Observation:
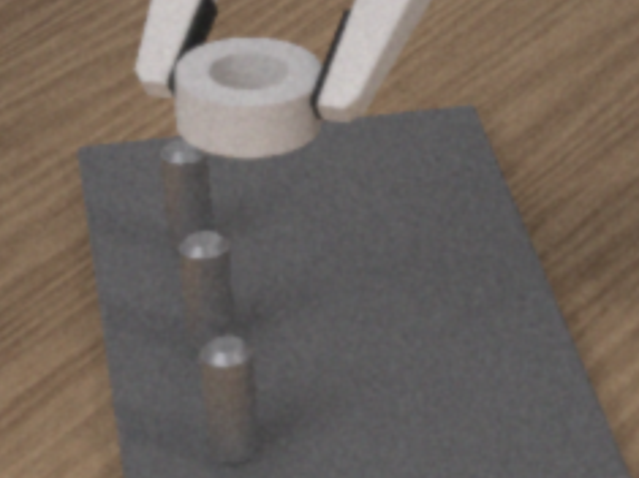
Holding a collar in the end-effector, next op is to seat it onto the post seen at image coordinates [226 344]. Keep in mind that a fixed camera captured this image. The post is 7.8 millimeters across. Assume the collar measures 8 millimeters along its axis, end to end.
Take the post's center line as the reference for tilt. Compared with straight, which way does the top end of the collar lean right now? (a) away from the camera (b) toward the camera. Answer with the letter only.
b
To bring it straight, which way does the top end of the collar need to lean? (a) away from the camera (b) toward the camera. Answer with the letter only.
a
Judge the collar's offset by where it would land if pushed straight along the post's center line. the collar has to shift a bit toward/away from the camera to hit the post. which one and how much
toward, 10.8 mm
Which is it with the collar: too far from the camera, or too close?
Too far from the camera, 10.8 mm.
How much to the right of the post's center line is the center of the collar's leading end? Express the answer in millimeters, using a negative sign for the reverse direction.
+5.6
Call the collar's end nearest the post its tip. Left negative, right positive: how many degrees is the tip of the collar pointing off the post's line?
-3°
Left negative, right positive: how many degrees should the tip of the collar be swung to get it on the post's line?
3°
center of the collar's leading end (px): x=249, y=123
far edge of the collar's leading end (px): x=246, y=89
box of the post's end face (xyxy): [208, 335, 243, 353]
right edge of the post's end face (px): x=243, y=343
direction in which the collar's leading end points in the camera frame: [0.00, 0.77, 0.64]
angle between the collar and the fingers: 62 deg
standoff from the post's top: 29.0 mm
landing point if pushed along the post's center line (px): x=261, y=306
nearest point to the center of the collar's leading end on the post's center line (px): x=211, y=160
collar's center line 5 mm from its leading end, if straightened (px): x=246, y=90
